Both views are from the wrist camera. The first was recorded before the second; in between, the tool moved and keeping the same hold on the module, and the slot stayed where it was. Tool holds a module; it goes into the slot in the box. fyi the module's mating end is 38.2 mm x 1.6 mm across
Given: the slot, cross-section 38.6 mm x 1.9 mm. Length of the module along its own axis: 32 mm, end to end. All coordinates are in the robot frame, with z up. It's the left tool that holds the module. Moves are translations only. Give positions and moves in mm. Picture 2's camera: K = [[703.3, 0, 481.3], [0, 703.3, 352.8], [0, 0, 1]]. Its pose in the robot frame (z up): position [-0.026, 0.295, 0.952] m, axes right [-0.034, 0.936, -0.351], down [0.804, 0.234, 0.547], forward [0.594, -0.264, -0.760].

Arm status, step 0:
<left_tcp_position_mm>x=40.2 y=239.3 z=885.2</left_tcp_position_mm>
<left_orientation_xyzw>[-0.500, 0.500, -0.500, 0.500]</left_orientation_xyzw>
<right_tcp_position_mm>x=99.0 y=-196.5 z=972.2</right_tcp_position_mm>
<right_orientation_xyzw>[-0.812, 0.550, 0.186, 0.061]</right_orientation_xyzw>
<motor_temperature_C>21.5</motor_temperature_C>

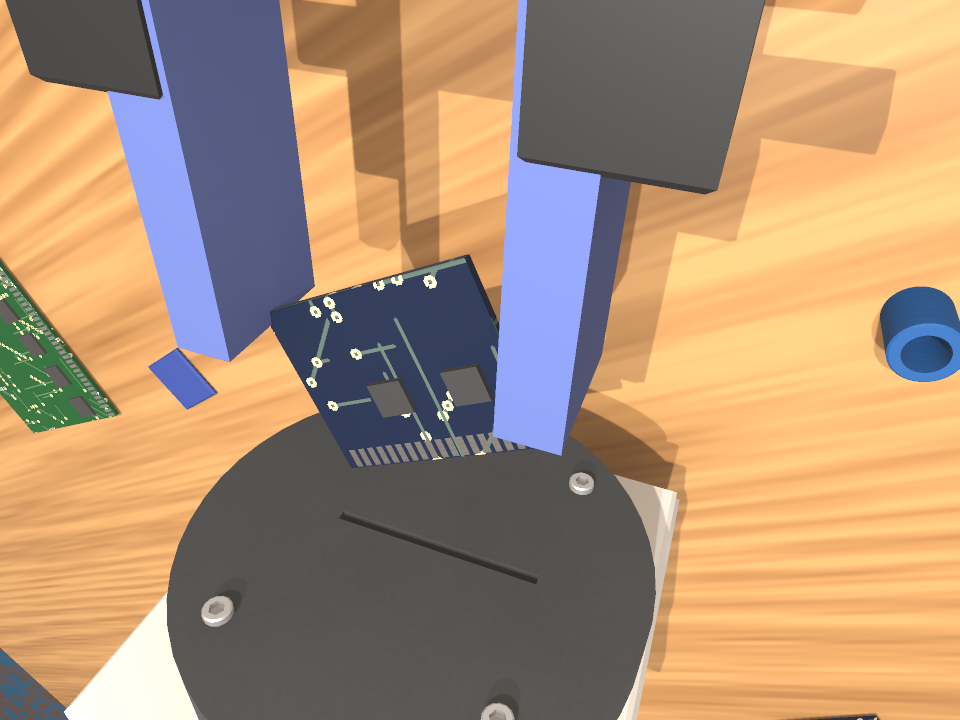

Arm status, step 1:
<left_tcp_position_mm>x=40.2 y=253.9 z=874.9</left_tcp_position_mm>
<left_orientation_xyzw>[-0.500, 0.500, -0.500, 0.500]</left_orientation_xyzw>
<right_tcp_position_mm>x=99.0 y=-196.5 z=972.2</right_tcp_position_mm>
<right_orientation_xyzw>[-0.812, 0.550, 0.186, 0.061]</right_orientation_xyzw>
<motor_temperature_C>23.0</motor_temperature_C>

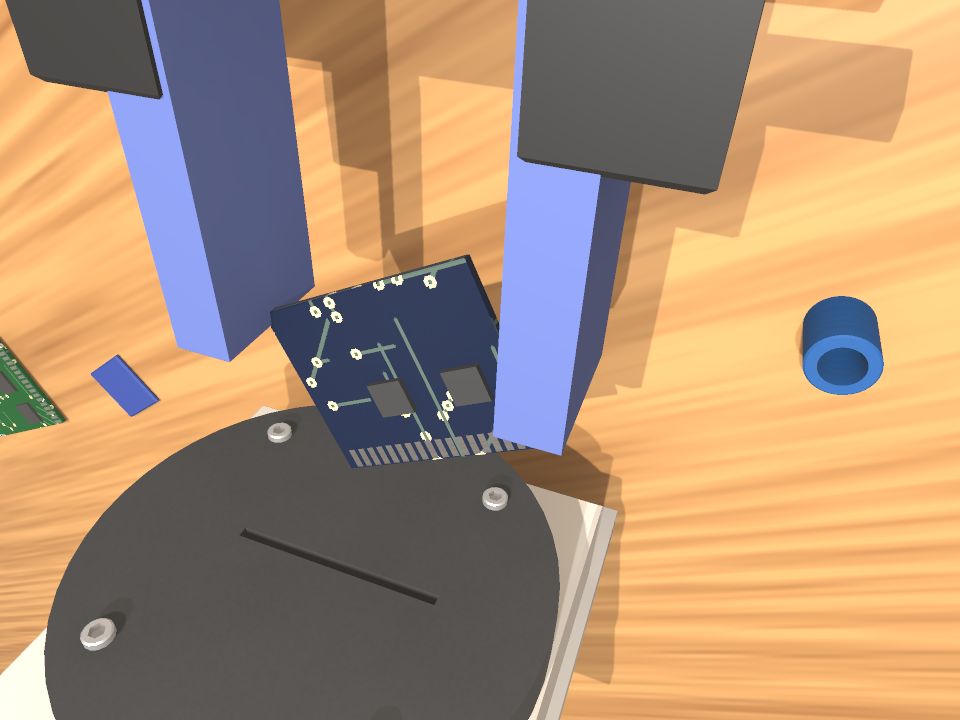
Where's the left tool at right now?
x=40.2 y=253.9 z=874.9

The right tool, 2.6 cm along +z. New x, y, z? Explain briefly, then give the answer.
Now at x=99.0 y=-196.5 z=972.2
Move by x=0.0 y=0.0 z=26.0
x: 99.0 + 0.0 = 99.0
y: -196.5 + 0.0 = -196.5
z: 972.2 + 26.0 = 998.2
Answer: x=99.0 y=-196.5 z=998.2

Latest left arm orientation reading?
[-0.500, 0.500, -0.500, 0.500]
